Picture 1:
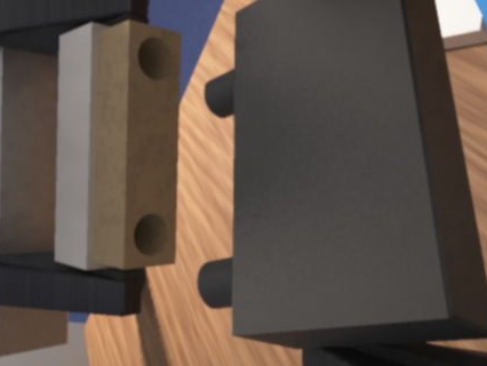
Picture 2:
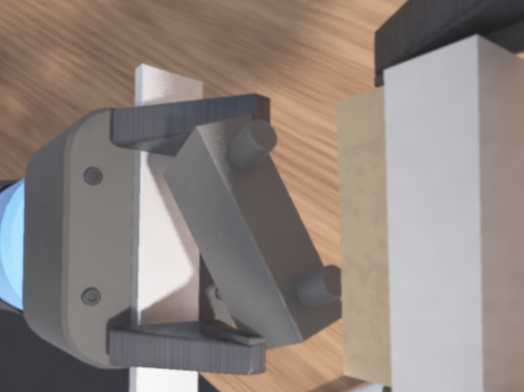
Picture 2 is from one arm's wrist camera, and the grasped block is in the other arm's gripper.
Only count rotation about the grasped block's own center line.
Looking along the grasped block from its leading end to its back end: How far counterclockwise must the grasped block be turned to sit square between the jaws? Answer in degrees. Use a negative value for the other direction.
-23
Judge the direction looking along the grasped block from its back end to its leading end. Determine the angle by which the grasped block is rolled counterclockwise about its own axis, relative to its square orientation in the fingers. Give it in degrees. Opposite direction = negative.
-23
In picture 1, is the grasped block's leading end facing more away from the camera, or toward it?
Away
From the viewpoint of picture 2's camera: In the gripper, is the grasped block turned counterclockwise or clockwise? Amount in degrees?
23° counterclockwise
